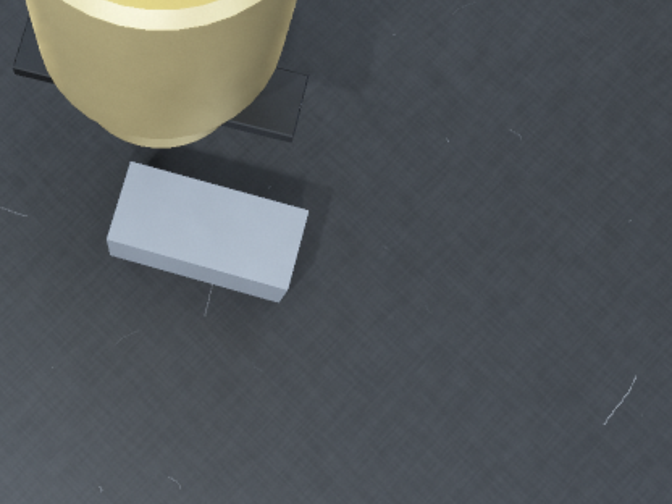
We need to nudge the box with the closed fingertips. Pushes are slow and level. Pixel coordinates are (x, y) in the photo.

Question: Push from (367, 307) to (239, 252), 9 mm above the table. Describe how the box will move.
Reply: It slides along with almost no turn.
